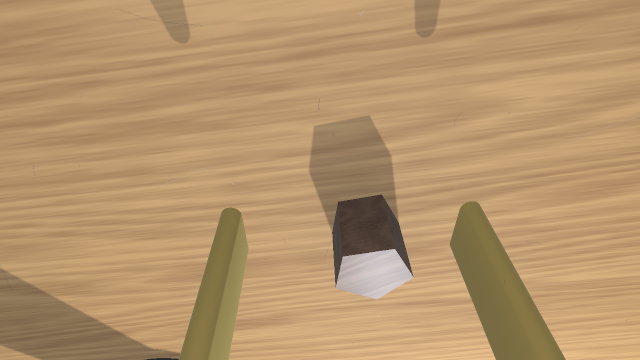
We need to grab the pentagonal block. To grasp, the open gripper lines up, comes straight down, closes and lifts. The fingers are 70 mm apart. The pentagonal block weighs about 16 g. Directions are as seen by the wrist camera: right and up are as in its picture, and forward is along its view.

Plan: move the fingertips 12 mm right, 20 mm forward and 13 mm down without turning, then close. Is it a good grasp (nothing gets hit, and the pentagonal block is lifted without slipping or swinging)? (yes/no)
no

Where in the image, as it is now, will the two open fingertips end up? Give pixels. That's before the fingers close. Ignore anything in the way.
(287, 256) and (466, 252)
